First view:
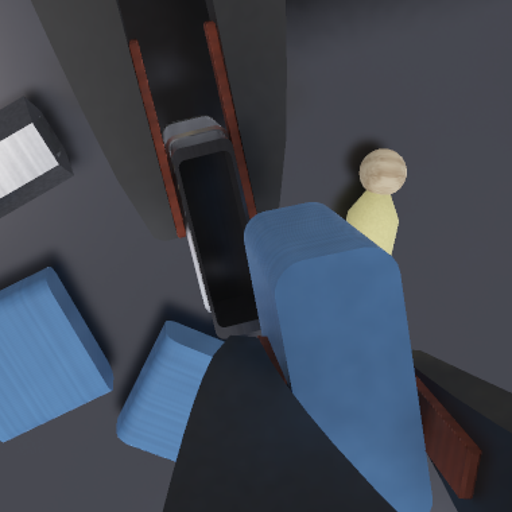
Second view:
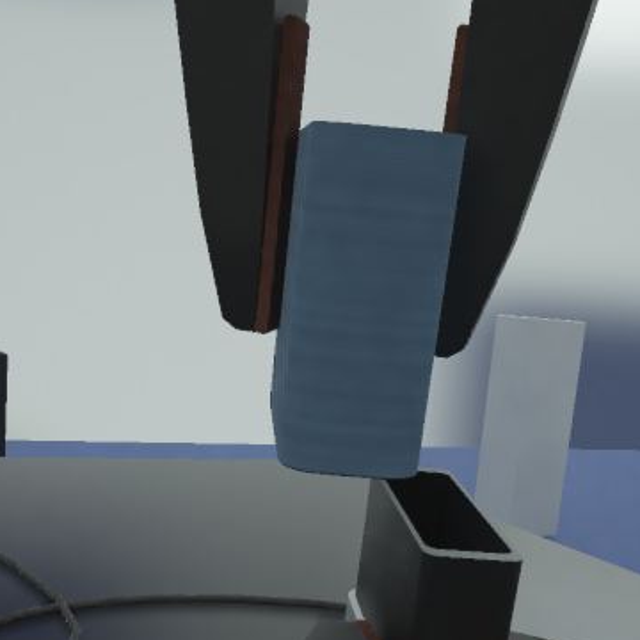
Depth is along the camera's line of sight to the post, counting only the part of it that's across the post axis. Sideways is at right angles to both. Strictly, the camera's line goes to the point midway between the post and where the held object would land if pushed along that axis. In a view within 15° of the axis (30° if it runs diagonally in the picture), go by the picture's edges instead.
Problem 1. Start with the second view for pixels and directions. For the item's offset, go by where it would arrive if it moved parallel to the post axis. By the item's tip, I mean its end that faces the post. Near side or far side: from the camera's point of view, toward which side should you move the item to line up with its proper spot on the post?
Near side
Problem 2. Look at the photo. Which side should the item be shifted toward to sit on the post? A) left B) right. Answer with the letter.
B
